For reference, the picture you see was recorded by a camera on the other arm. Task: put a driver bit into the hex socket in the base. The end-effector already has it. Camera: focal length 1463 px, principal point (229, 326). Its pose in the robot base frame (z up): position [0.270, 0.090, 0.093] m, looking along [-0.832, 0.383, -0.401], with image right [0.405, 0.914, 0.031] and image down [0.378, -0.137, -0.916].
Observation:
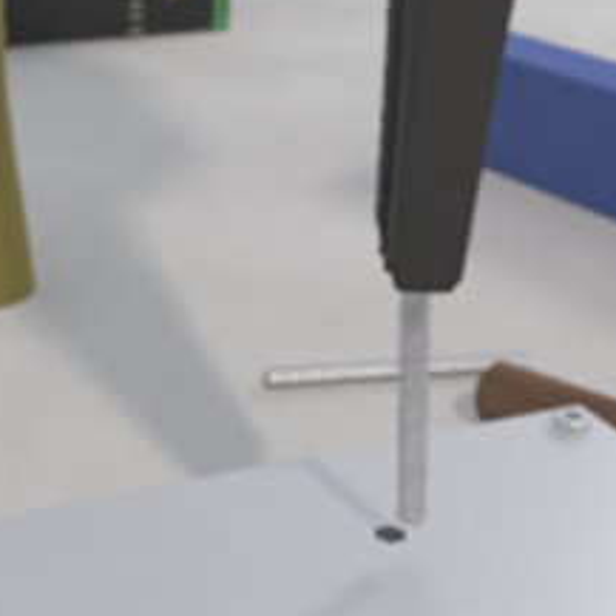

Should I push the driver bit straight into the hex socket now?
No. Tilt the driver bit's tail end 3.5° right and 3.8° away from the camera, pivoting on its tip. Turn it 23.8° counterclockwise, as seen from its tail end. Move the driver bit 2.0 mm left and 2.8 mm away from the camera. Then push it straight in.
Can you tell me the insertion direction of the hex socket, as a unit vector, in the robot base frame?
[0.00, 0.00, -1.00]
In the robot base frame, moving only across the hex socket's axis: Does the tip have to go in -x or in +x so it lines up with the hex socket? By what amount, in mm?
-x, 3.5 mm
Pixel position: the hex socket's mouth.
(390, 534)
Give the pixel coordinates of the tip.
(411, 520)
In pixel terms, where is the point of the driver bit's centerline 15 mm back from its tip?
(413, 395)
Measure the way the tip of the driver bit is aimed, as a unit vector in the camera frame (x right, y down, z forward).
[0.04, 0.89, 0.45]
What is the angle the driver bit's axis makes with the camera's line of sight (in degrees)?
55.6°
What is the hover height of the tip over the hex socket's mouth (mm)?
3.7 mm
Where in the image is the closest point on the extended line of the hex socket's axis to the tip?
(393, 504)
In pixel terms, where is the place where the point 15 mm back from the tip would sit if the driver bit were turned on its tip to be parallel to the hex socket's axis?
(423, 391)
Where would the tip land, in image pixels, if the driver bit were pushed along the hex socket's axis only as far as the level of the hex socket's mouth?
(408, 550)
